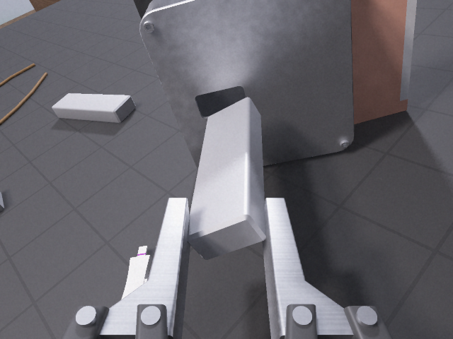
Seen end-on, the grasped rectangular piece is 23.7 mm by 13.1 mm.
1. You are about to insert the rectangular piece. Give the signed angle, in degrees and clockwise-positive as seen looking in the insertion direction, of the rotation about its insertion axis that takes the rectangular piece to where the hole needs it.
+17°
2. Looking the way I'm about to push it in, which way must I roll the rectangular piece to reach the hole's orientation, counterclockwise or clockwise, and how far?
Clockwise, 17°.
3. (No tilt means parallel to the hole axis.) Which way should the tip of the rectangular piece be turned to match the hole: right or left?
Left
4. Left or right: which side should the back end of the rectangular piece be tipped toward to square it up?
Right
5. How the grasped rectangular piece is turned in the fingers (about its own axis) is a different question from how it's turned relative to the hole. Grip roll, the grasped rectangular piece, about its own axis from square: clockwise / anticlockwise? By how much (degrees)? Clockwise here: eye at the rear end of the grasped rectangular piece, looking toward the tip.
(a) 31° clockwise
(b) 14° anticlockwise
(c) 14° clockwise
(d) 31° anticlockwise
d
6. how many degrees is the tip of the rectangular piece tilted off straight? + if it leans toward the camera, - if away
-4°
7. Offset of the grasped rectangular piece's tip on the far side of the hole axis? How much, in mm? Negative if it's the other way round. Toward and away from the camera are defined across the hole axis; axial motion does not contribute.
2
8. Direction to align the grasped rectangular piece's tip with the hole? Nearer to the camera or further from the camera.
Nearer
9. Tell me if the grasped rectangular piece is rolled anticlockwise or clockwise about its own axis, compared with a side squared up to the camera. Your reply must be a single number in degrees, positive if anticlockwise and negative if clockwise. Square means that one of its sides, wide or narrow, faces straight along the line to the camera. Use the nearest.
34
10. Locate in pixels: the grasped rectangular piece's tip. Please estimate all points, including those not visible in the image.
[234, 116]
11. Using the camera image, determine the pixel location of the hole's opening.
[221, 102]
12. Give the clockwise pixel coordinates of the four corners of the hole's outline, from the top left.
[193, 96], [242, 85], [248, 109], [202, 119]
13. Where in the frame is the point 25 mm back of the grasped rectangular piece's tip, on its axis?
[232, 145]
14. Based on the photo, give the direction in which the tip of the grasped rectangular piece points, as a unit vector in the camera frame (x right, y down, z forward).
[0.05, -0.62, 0.79]
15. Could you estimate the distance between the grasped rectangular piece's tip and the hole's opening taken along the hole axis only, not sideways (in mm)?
9
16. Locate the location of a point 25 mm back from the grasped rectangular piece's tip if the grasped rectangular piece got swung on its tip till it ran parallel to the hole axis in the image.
[235, 148]
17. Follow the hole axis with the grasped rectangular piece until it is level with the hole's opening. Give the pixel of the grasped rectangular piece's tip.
[233, 106]
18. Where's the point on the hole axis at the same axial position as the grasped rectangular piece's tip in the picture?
[221, 112]
